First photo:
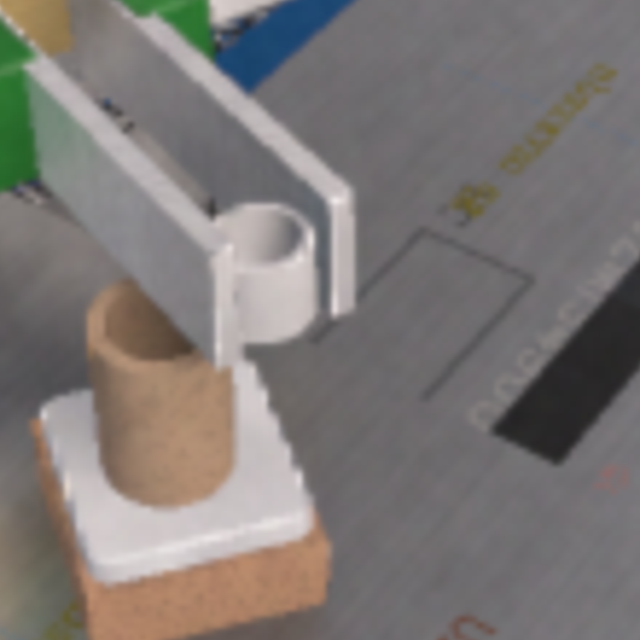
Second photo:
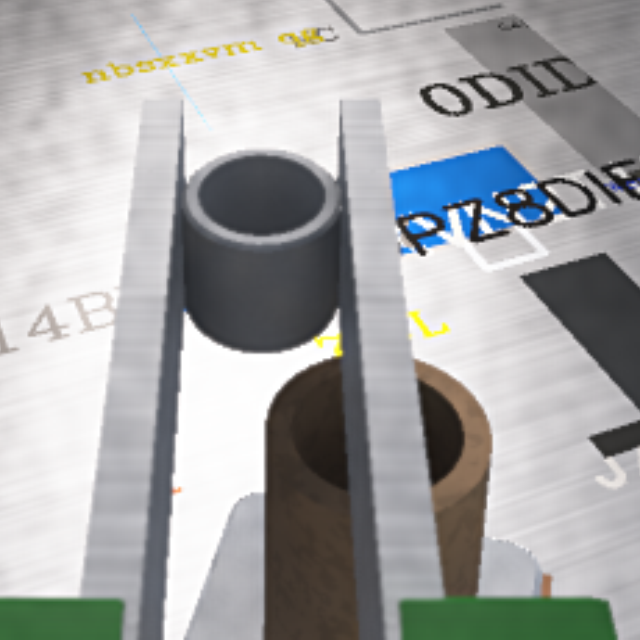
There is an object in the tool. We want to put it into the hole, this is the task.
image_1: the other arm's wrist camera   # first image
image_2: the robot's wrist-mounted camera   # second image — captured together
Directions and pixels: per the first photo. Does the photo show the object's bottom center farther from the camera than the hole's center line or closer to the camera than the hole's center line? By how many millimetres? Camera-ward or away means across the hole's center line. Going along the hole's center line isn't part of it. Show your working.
The first photo: bottom at [263, 307], hole at [158, 321]
The second photo: bottom at [261, 298], hole at [377, 429]
Let g be the gap along the axis, d the offset away from the first photo's camera, and s the offset to the right in the first photo
s ≈ 16.5 mm
In the first photo it looks 1.1 mm out along the axis: 0.71 g + 0.71 d - 0.02 s = 1.1
In the second photo it looks 12.6 mm out along the axis: 0.72 g - 0.64 d + 0.27 s = 12.6
Solving: g = 6.9 mm, d = -4.9 mm
Answer: Closer, 4.9 mm

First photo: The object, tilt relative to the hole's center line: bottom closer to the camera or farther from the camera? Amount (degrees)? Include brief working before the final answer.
If it were straight, the object would be seen about 45° from end-on
It's seen about 48° from end-on
Its rear end leans 48 - 45 = 3° farther from the camera, so its bottom points closer to the camera
Answer: Closer, 3°
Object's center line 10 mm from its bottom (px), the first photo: [260, 258]
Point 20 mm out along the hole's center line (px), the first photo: [152, 228]
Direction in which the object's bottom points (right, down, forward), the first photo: [0.09, 0.73, 0.67]
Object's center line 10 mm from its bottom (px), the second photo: [261, 226]
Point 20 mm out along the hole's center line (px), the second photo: [385, 274]
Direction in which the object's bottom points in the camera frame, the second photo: [0.00, 0.87, 0.50]
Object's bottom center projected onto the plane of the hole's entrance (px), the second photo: [261, 348]
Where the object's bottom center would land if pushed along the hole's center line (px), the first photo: [263, 338]

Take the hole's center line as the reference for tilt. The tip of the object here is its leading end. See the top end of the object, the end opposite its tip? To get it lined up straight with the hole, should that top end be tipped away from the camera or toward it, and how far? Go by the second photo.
Away from the camera, 4 degrees.

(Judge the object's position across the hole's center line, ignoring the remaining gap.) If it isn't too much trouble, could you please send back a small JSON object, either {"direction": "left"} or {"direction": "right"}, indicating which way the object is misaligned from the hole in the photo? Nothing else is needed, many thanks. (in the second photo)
{"direction": "left"}

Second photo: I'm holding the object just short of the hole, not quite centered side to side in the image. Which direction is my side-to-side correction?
Rightward.

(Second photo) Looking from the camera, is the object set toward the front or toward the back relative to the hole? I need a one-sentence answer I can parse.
It is set toward the back.

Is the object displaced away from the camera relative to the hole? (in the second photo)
Yes
